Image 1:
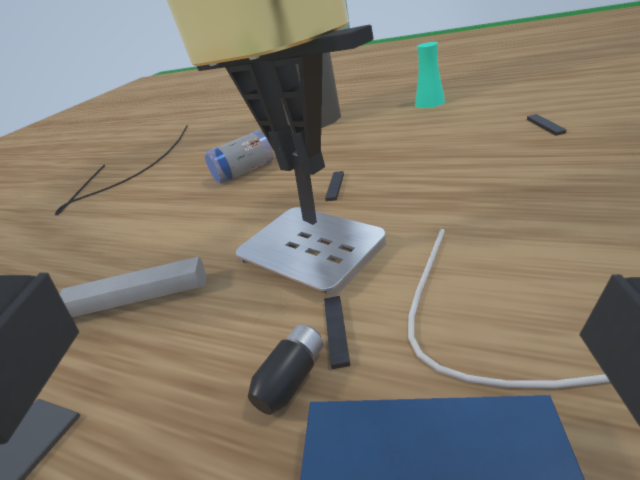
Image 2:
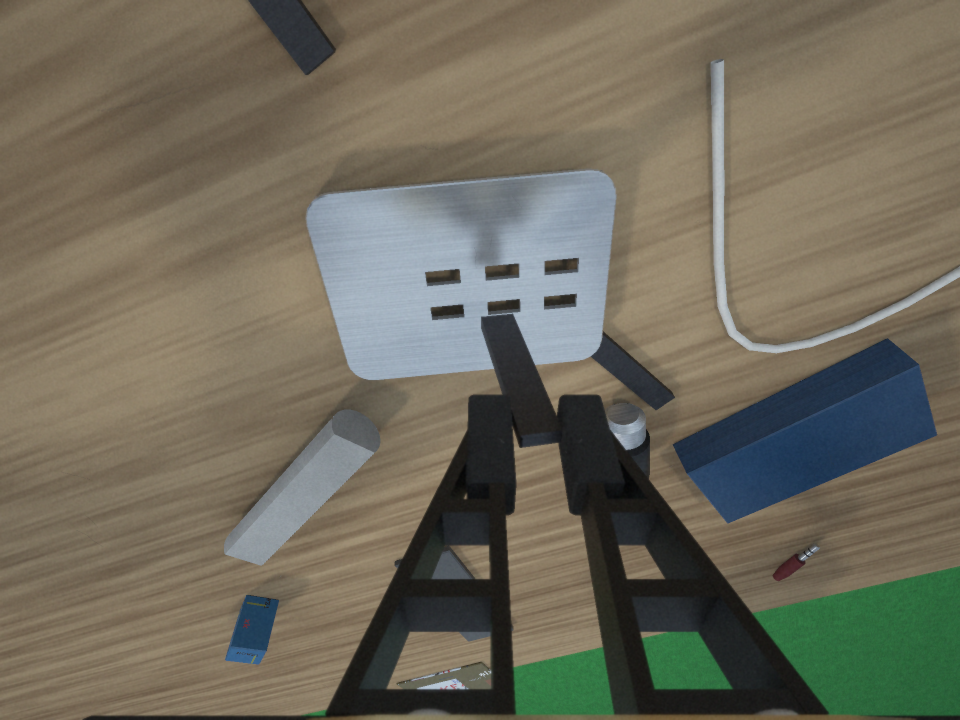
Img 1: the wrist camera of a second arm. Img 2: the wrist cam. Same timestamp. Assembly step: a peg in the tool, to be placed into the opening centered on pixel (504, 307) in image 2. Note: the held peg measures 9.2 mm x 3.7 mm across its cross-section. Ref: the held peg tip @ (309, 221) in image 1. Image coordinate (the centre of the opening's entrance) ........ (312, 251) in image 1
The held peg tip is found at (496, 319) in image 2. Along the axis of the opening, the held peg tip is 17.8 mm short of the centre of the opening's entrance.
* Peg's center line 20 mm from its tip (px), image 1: (305, 195)
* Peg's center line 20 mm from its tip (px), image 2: (512, 362)
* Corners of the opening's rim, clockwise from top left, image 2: (487, 302), (520, 298), (520, 311), (488, 315)
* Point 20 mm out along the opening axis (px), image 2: (511, 343)
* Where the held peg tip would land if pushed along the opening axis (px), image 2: (491, 288)
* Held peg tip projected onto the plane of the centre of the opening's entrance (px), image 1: (315, 244)
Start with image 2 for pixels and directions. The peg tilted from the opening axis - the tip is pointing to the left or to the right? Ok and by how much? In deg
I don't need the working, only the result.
6° left
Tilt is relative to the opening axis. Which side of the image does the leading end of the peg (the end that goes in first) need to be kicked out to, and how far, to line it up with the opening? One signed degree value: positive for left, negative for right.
-6°
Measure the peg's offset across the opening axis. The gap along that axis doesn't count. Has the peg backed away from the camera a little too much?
No
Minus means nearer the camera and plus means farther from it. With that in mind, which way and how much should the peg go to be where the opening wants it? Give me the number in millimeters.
+7.7 mm
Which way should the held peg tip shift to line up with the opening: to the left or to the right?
Right
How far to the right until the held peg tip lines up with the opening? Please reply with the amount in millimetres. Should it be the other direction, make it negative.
2.9
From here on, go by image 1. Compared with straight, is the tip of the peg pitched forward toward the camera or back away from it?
The tip is pitched back away from the camera.
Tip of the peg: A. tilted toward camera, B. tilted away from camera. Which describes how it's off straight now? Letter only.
B
